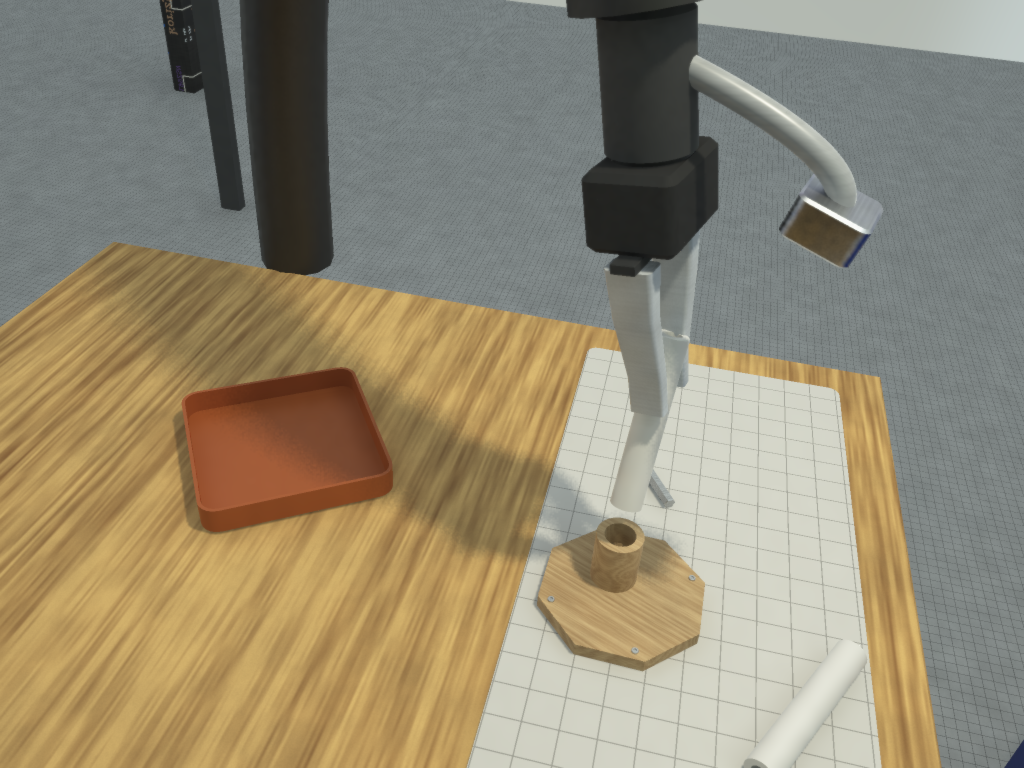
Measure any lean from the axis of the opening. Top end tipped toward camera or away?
away
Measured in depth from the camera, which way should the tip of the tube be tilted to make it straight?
Away from the camera
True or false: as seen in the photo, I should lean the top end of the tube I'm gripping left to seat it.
True
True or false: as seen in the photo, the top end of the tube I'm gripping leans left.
False
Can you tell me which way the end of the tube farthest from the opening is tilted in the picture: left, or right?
Right
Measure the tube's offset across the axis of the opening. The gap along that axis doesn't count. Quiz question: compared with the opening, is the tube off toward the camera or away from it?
Toward it
